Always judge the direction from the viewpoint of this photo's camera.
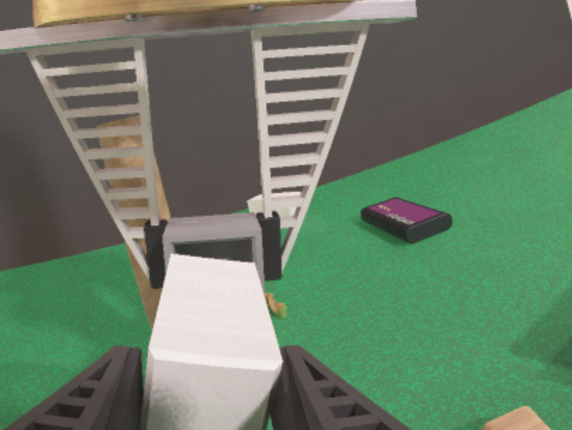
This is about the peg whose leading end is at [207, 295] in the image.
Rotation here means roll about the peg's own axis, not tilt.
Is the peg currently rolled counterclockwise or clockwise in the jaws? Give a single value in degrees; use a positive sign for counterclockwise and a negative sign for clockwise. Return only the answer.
-7
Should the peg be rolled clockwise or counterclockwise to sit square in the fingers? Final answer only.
counterclockwise
